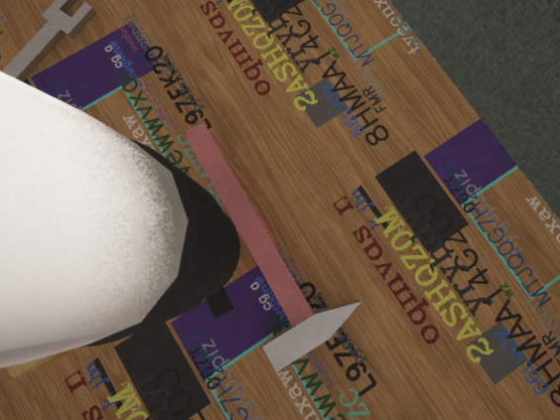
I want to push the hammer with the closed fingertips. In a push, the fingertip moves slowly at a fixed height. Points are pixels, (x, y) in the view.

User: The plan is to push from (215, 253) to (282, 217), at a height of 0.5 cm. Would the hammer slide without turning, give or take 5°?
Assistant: No
